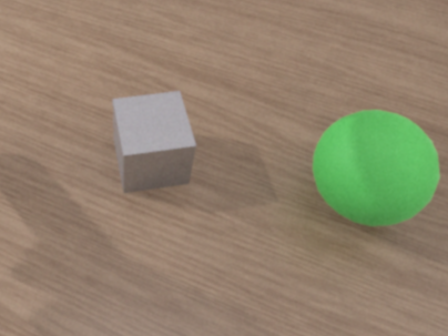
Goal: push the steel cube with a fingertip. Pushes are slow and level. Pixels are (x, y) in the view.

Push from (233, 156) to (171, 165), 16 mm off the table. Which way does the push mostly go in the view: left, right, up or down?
left

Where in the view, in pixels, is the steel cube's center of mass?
(151, 142)

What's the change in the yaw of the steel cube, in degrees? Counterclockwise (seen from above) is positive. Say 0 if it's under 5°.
-46
